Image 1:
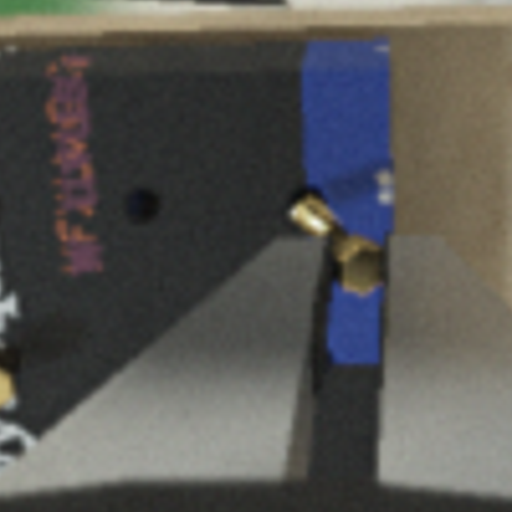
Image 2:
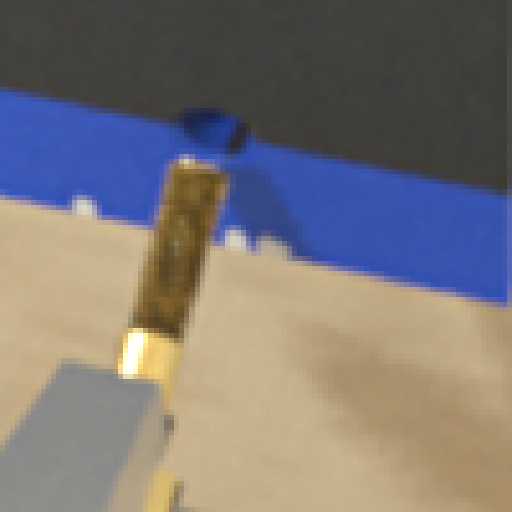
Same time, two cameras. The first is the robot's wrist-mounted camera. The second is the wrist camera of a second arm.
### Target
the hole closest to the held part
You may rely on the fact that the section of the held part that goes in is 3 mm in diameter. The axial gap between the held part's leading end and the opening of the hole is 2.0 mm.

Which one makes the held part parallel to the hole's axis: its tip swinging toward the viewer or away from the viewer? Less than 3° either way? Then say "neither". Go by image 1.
Toward
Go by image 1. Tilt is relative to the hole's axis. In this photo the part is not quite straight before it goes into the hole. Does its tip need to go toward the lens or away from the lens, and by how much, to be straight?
Toward the lens, 5.3°
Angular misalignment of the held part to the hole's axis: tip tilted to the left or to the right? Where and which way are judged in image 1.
Left
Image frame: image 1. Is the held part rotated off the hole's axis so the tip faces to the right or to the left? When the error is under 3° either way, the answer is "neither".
Left
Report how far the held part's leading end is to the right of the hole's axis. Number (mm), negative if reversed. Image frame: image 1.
0.0
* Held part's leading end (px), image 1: (308, 211)
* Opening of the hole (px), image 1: (309, 204)
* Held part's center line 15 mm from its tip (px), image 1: (359, 264)
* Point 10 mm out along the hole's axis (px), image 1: (302, 241)
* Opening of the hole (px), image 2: (213, 137)
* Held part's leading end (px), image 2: (200, 170)
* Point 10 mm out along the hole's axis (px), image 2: (145, 307)
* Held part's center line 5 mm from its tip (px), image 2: (172, 273)
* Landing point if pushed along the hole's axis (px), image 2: (213, 137)
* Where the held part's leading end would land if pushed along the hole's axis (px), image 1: (309, 204)
